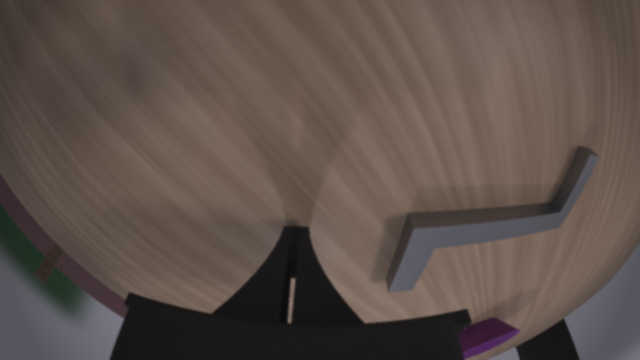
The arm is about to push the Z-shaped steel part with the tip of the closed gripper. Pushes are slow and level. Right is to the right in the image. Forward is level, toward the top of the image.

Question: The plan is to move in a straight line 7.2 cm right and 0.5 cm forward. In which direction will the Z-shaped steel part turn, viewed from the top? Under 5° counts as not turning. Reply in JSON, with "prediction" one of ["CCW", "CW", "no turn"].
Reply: {"prediction": "no turn"}
